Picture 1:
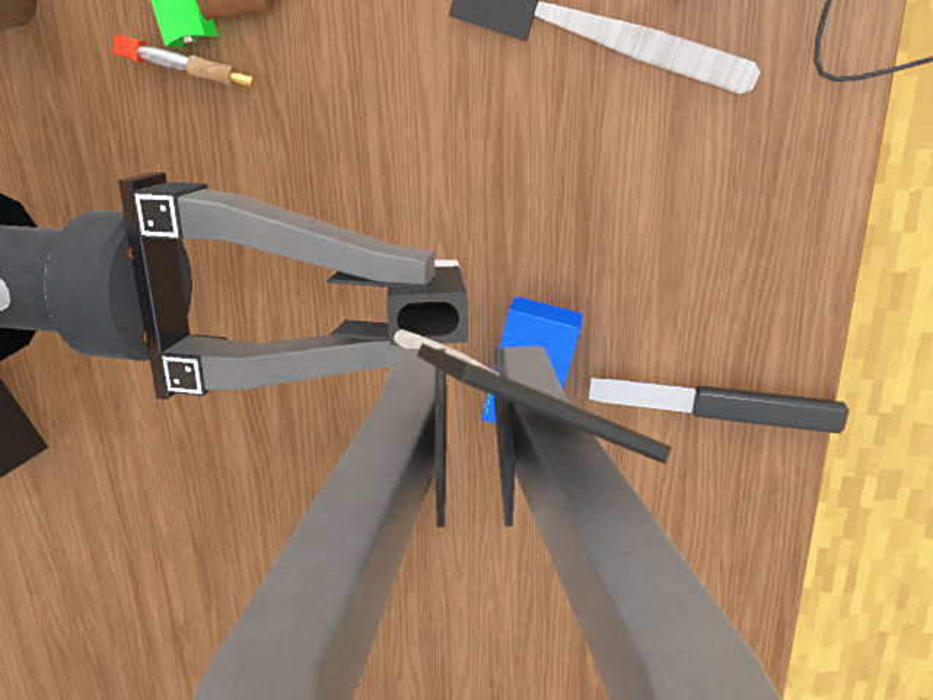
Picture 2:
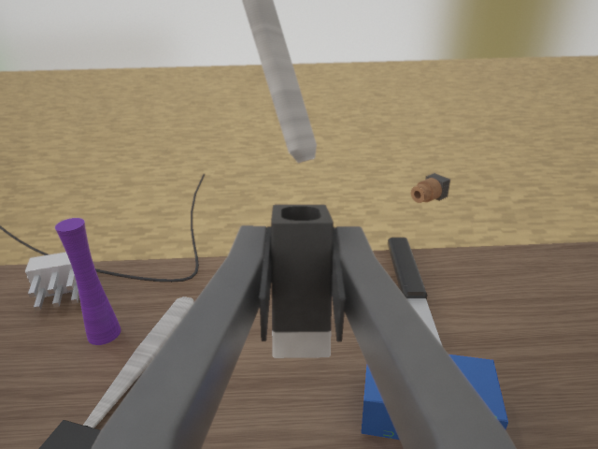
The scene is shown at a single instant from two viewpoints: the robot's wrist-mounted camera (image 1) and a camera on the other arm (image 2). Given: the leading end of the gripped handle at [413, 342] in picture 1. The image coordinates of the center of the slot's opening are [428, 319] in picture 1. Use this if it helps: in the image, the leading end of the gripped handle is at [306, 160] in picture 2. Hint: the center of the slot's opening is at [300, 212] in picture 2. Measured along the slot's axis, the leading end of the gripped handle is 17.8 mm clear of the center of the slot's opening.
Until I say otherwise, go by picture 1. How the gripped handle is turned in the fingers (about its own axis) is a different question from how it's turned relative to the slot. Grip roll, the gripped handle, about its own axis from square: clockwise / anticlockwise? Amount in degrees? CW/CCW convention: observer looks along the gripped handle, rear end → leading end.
Clockwise, 24°
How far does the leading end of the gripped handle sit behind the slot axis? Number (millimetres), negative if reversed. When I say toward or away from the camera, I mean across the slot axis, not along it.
1
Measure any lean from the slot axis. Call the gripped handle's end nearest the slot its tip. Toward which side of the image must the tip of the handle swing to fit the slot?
Right
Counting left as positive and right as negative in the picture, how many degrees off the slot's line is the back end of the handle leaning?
-8°
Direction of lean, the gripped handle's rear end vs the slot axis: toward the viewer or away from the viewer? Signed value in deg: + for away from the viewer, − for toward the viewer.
-17
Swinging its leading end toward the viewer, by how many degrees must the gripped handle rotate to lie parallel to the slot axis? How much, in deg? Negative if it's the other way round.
17
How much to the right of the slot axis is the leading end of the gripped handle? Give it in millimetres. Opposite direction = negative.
-5
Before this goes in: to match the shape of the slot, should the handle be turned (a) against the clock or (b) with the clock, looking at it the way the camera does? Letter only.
a
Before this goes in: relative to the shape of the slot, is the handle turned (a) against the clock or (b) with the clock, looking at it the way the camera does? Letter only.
b
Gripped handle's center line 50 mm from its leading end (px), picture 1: [439, 354]
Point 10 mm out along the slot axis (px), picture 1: [429, 329]
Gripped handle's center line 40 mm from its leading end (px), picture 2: [267, 32]
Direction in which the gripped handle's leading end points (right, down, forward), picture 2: [0.30, 0.95, 0.11]
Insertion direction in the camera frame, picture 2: [0.00, 0.97, 0.24]
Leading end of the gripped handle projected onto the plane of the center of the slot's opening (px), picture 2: [306, 216]
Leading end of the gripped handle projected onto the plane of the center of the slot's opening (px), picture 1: [413, 324]
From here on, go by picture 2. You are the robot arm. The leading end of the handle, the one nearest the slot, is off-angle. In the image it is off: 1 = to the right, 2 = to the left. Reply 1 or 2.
1
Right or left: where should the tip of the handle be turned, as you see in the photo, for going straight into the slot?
left
